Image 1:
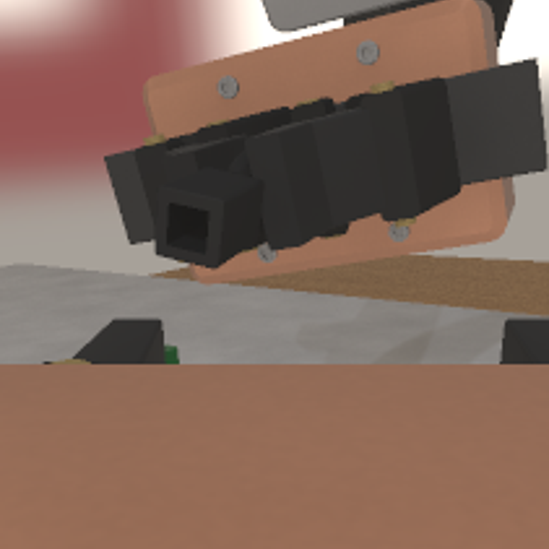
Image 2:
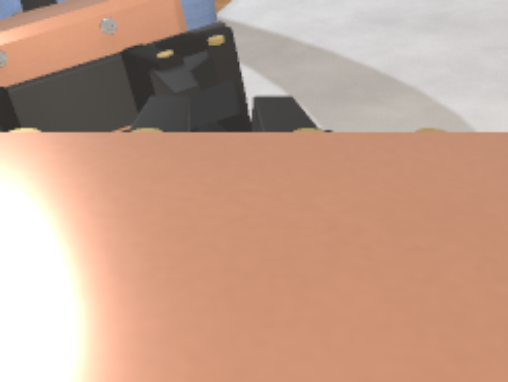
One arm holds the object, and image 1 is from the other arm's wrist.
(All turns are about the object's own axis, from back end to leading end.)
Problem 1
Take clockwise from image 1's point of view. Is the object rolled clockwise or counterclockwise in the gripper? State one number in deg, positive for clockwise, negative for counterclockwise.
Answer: 22

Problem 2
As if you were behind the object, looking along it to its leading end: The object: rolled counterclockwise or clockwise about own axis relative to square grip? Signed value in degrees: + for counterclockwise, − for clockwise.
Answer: 22

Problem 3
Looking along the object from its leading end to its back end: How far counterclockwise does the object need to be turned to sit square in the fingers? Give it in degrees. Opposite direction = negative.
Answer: 22
